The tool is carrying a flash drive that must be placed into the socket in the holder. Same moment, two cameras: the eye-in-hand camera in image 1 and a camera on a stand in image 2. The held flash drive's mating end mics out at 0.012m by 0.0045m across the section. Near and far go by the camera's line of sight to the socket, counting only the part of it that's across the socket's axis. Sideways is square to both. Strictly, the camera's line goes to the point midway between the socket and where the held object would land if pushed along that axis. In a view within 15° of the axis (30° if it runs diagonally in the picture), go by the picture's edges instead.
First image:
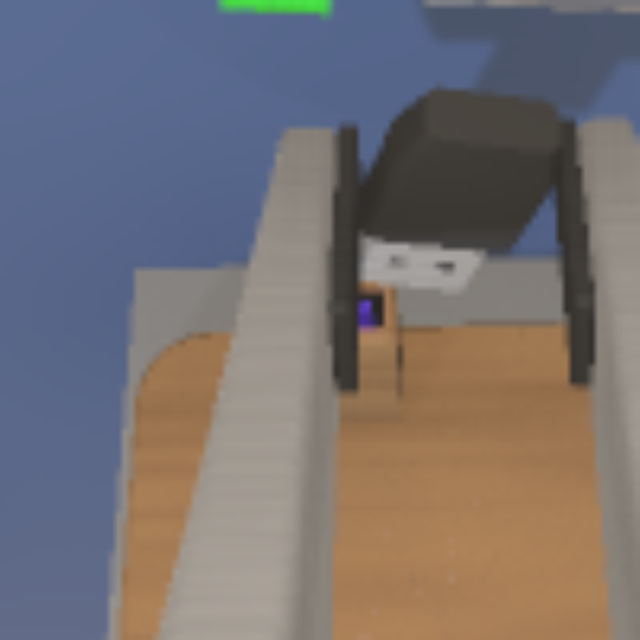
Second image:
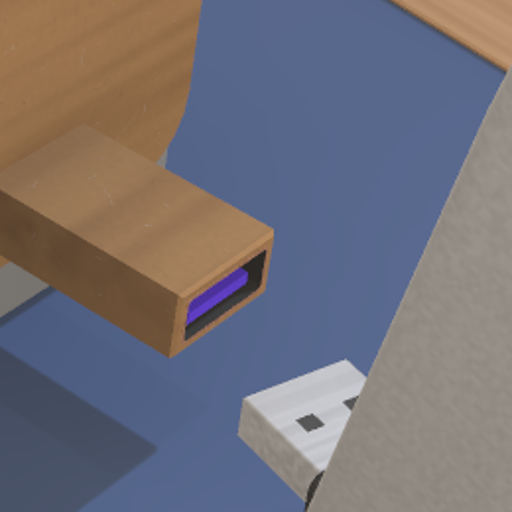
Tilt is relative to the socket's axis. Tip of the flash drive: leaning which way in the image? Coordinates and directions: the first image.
Left
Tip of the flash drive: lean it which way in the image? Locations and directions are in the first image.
Right
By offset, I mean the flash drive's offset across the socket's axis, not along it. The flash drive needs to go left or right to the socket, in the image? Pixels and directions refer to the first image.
Left
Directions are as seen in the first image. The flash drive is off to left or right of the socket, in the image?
Right
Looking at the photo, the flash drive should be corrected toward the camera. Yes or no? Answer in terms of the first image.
No
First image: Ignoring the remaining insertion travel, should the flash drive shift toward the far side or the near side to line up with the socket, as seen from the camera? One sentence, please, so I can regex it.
It should shift toward the far side.
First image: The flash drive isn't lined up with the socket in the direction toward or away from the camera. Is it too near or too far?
Too near
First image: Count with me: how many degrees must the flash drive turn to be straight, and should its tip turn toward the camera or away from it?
2.7 degrees, toward the camera.
